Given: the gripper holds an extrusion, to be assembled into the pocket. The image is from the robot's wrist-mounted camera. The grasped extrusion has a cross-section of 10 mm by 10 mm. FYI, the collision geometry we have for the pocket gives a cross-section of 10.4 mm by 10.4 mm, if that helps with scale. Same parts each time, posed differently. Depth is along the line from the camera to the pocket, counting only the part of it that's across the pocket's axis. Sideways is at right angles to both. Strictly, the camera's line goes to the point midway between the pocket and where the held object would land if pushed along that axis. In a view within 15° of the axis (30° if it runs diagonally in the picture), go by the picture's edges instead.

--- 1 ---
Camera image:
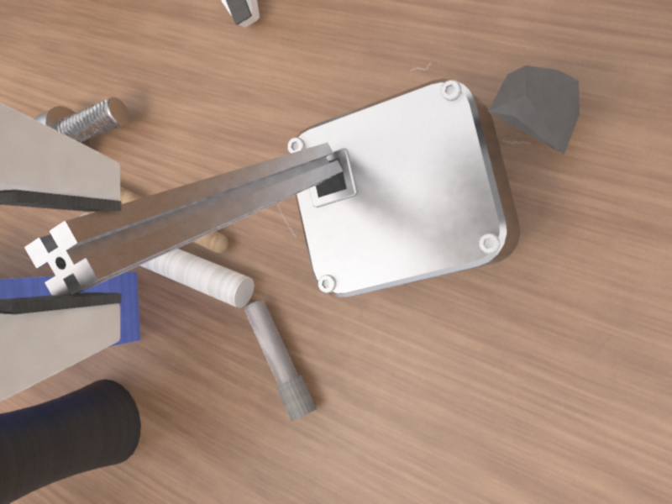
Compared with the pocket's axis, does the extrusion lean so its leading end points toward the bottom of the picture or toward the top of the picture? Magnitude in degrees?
Up, 13 deg
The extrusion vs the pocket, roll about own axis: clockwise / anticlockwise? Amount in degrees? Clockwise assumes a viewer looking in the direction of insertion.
Anticlockwise, 10 deg
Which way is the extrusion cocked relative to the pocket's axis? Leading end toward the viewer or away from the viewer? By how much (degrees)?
Away, 8 deg
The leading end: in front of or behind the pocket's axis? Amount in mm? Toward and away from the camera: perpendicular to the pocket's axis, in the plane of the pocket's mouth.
Behind, 1.9 mm
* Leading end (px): (322, 163)

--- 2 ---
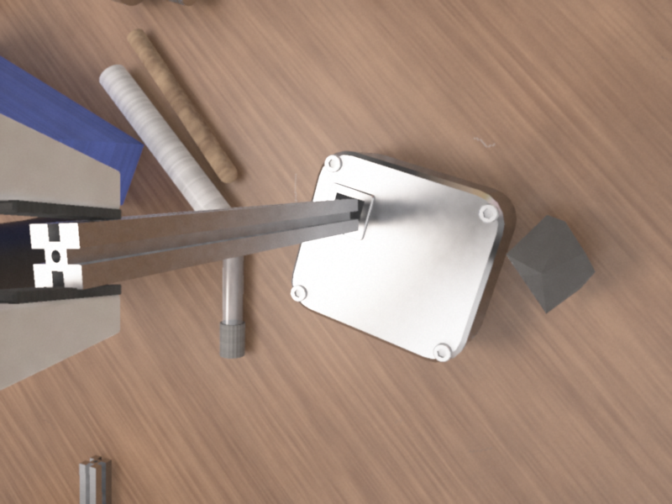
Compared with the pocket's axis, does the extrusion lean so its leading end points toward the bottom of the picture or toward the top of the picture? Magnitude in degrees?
0 deg
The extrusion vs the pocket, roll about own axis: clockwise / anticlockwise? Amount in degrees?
Anticlockwise, 19 deg
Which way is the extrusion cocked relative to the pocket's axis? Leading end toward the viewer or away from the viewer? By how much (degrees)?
0 deg
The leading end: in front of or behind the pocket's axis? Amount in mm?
In front, 2.0 mm
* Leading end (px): (343, 215)

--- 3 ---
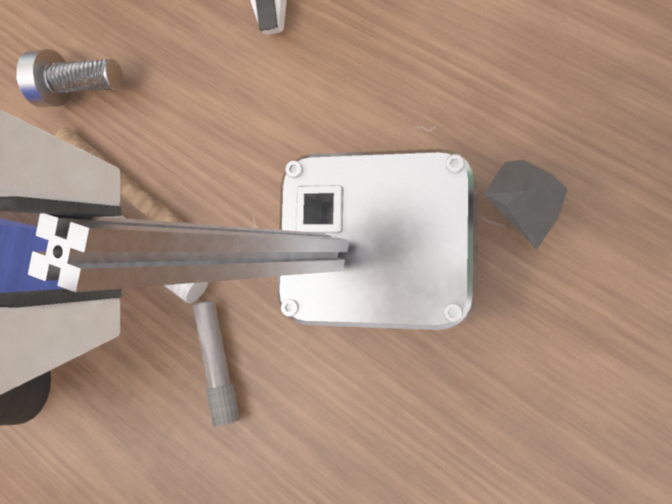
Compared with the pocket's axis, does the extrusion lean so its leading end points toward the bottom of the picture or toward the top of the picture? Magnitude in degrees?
Up, 6 deg
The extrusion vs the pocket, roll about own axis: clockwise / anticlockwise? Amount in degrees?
Clockwise, 15 deg
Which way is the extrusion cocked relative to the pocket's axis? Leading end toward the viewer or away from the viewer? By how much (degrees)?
Toward, 4 deg
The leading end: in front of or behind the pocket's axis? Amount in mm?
In front, 10.3 mm
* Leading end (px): (331, 251)

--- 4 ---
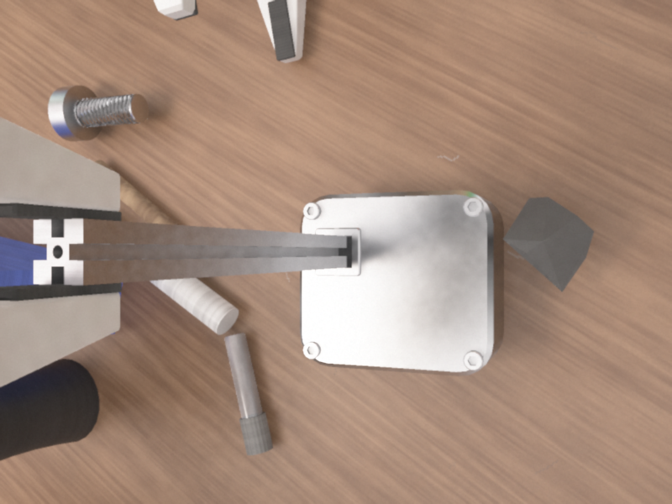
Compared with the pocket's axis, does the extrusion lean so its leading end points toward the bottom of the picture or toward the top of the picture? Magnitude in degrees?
0 deg
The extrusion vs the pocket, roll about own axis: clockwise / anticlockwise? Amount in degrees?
0 deg
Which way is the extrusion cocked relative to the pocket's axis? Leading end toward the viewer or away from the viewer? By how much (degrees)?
0 deg
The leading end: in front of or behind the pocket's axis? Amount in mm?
0.0 mm
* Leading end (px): (331, 252)

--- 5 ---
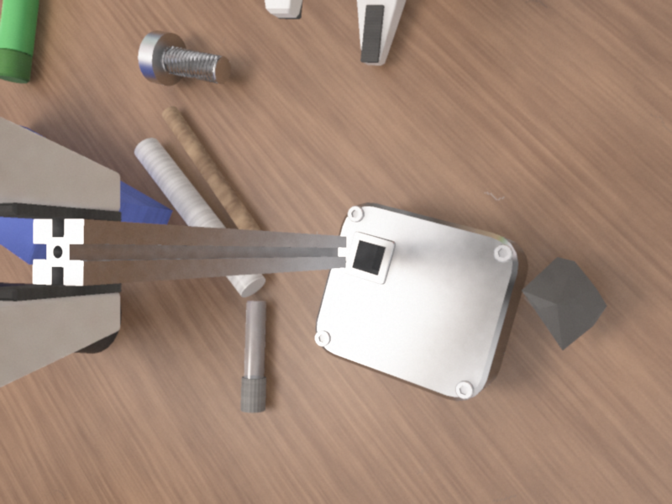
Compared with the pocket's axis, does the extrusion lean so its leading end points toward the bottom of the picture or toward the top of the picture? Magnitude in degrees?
Up, 2 deg
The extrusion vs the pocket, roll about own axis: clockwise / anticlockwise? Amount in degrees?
Anticlockwise, 14 deg
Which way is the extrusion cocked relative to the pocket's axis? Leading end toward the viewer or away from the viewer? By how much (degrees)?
Away, 2 deg
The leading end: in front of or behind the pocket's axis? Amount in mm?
Behind, 3.9 mm
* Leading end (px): (331, 252)

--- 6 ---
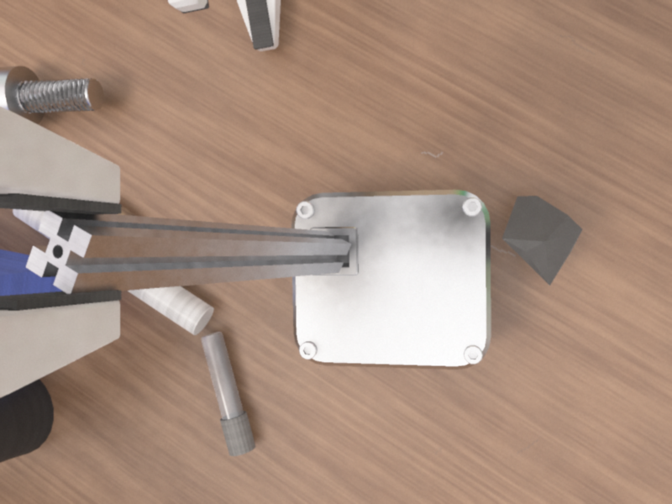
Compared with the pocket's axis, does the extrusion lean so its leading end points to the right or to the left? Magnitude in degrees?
Right, 11 deg
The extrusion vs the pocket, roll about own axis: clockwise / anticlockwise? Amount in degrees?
Clockwise, 25 deg
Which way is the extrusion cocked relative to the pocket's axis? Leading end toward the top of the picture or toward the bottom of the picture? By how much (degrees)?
Down, 3 deg
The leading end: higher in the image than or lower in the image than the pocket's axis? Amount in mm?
0.0 mm
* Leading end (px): (331, 251)

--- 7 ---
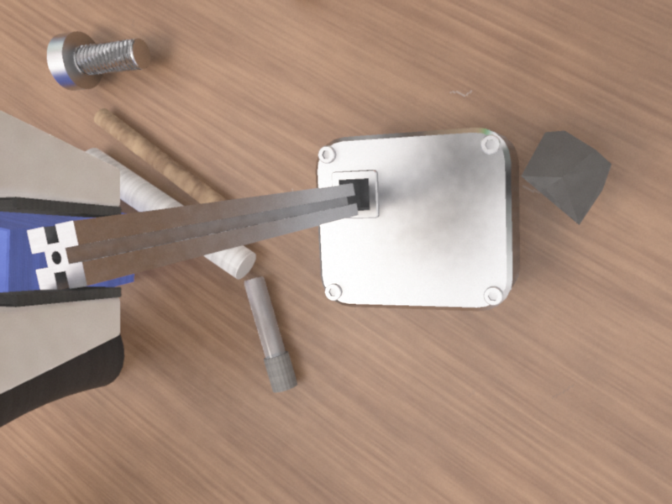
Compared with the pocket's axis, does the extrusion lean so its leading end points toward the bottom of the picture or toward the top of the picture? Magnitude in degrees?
Up, 1 deg
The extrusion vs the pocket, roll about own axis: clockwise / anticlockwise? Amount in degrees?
Anticlockwise, 8 deg
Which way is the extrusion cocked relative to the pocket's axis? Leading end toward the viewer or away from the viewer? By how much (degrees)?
Toward, 3 deg
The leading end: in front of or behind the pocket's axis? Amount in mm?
Behind, 1.4 mm
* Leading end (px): (341, 201)

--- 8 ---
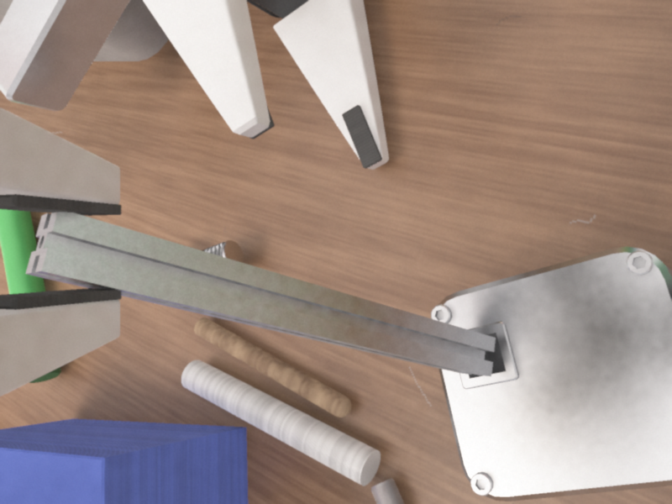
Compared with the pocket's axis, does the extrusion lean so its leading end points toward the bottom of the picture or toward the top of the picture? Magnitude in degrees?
Down, 14 deg
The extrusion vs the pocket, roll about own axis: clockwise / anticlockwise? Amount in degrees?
Clockwise, 16 deg
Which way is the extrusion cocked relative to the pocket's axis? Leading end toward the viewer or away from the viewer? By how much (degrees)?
Toward, 17 deg
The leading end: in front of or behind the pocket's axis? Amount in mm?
In front, 0.1 mm
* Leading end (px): (477, 355)
